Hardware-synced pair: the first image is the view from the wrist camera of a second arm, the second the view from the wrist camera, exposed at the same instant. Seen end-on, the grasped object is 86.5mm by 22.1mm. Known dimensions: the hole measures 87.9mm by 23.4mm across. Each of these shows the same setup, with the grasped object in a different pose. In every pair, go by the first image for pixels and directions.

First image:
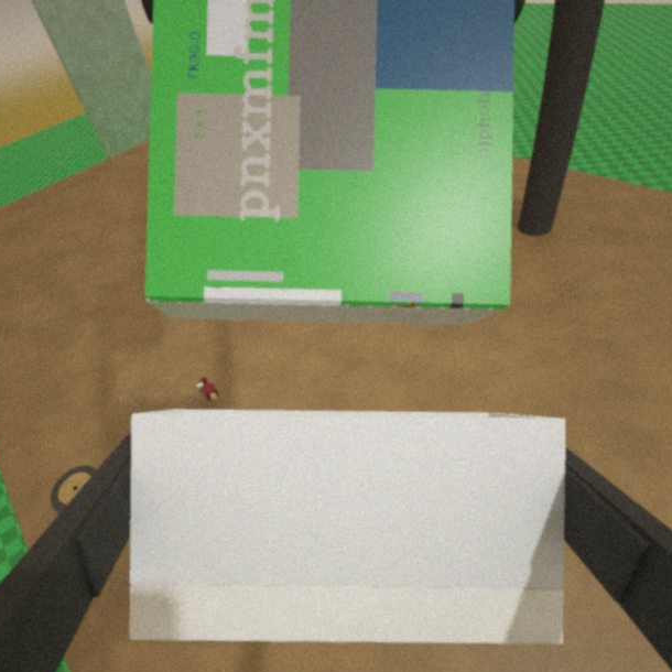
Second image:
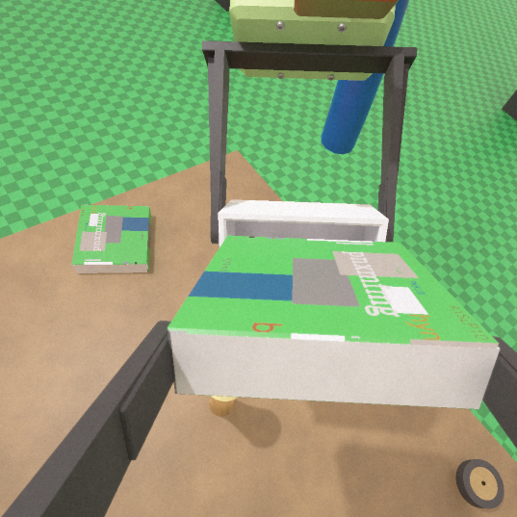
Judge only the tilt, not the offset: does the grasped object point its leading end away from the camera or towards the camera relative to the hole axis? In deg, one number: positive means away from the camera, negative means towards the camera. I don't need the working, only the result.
-1
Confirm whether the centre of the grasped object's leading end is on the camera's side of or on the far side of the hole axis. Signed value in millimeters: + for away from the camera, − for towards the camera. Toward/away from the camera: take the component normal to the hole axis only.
0.5
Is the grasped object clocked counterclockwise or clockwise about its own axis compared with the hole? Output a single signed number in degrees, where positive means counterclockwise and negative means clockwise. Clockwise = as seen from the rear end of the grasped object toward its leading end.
0
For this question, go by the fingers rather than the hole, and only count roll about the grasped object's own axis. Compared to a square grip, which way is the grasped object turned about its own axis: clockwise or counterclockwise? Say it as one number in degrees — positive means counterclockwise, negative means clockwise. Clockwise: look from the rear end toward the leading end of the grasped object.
0
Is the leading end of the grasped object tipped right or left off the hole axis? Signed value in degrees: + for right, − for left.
-1
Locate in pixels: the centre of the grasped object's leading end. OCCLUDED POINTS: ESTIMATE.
x=324, y=314
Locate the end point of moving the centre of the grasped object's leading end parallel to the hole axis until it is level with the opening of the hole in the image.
x=323, y=413
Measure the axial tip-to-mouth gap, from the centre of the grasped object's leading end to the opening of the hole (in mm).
26.0

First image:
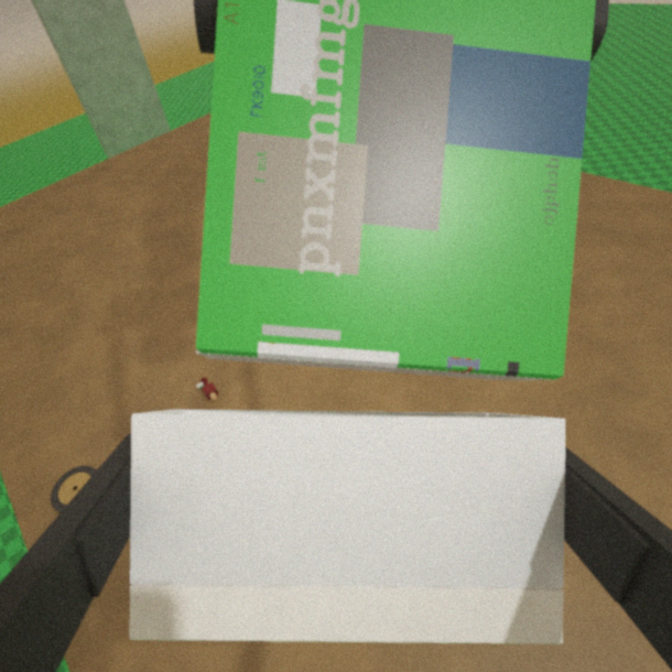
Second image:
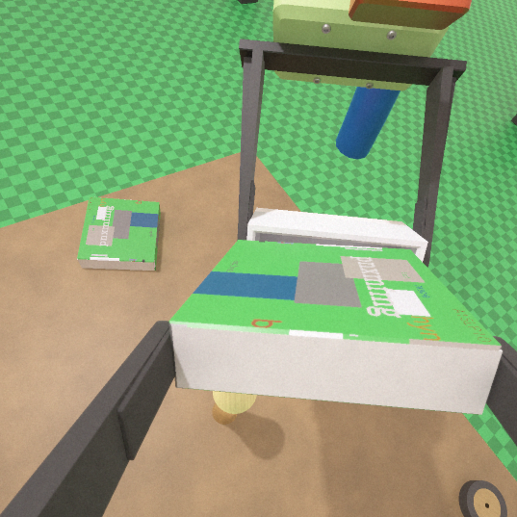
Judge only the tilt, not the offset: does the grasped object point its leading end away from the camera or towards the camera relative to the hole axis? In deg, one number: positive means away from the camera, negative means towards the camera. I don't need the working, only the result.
1
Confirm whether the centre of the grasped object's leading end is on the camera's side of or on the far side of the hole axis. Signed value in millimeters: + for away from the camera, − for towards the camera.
-0.2
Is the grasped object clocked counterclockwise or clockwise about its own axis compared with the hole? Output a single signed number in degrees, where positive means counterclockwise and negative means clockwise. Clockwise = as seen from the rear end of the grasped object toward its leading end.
3
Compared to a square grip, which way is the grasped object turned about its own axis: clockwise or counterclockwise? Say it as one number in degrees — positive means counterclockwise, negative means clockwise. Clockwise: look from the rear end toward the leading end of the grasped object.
0
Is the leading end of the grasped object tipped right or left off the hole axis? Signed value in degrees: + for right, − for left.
-4
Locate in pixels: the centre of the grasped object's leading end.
x=372, y=368
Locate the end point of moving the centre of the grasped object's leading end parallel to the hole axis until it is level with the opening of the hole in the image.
x=372, y=413
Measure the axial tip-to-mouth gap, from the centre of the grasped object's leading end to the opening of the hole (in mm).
11.7

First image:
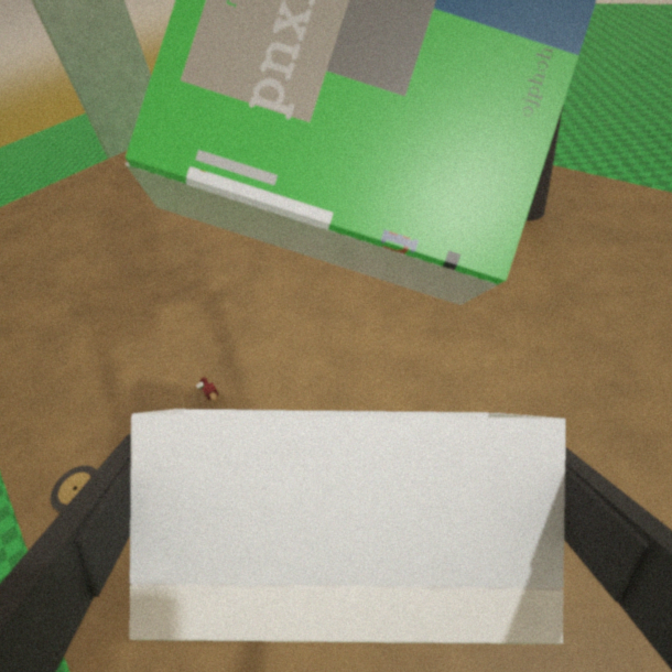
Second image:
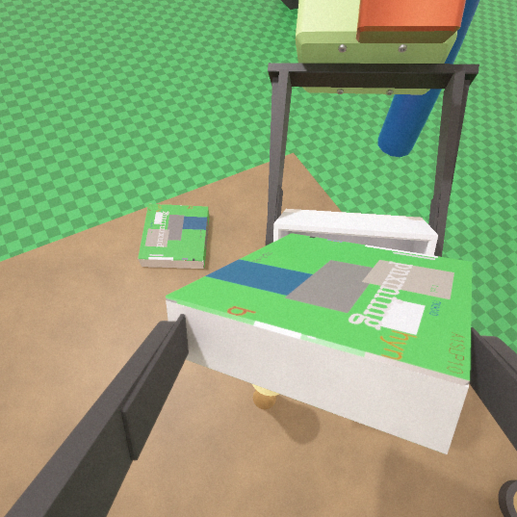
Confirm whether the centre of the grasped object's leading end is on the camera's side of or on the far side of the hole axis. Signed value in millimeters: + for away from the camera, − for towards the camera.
-8.2
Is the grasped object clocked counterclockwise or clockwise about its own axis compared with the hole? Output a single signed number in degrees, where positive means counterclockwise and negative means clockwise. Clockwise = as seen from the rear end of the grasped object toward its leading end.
0
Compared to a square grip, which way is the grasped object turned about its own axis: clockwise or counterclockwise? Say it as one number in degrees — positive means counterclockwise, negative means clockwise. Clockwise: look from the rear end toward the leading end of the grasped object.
0
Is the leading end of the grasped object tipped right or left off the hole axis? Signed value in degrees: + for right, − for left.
-17
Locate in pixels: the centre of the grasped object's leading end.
x=312, y=242
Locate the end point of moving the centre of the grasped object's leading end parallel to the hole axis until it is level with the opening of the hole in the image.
x=310, y=414
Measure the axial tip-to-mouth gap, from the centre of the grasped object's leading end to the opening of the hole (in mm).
41.8
